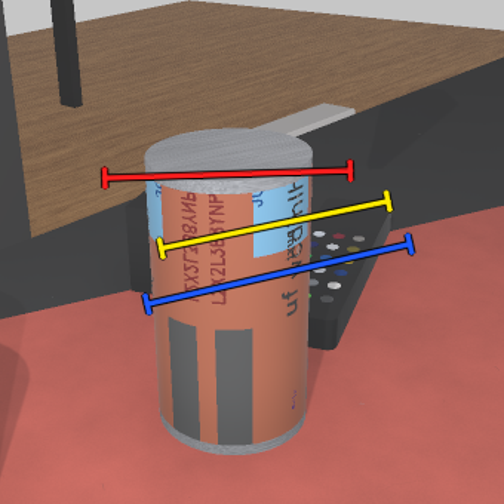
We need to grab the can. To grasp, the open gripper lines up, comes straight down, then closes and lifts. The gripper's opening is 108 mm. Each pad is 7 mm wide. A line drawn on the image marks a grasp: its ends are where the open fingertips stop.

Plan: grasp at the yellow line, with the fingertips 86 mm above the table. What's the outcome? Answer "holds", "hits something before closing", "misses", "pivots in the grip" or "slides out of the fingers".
hits something before closing
